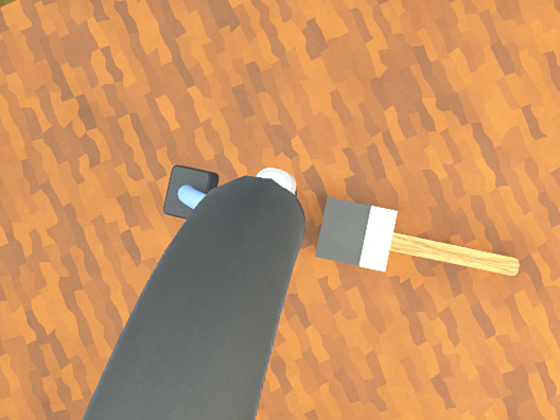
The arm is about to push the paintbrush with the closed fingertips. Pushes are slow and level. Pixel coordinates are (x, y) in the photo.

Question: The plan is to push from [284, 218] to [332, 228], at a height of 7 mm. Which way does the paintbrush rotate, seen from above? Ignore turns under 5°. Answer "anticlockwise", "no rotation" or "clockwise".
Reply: no rotation
